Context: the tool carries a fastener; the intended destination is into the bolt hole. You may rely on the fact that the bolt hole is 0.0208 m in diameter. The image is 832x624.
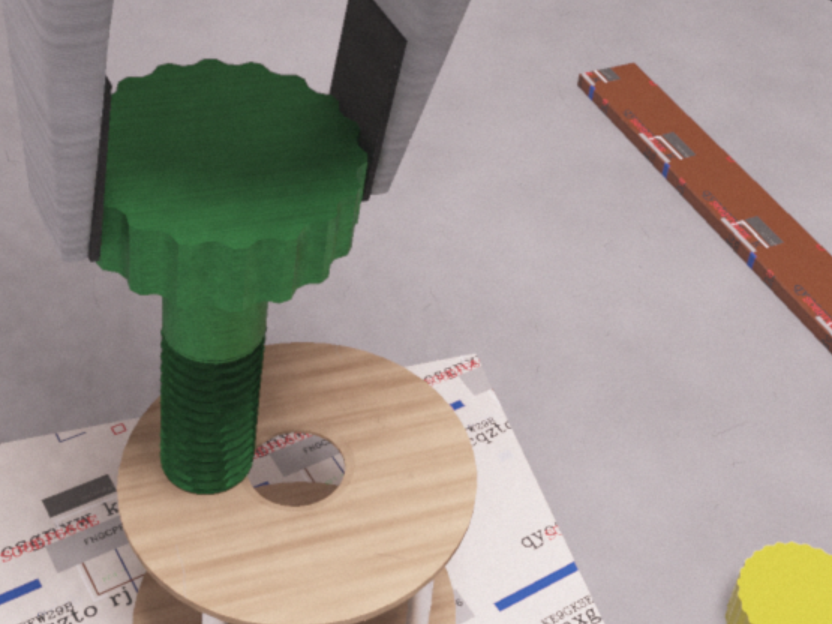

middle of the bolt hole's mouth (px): (296,463)
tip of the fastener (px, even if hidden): (207,458)
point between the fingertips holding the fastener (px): (217,197)
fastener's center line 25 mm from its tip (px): (211,382)
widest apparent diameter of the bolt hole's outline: 99 px
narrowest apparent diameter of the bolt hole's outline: 77 px
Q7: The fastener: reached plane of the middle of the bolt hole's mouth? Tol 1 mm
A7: yes
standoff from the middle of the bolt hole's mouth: 1 mm
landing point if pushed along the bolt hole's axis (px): (207,461)
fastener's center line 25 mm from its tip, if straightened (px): (204,375)
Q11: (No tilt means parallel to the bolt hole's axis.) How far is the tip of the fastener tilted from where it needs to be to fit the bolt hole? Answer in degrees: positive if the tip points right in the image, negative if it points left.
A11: -3.2°
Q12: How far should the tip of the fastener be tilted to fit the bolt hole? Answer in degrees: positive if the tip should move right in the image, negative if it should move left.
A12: +3.2°
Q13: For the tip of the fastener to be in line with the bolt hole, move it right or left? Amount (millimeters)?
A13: 19 mm right
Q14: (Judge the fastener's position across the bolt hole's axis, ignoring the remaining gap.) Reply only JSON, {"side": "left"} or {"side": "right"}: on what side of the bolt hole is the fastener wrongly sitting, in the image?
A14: {"side": "left"}
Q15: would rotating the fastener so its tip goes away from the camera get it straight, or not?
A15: no
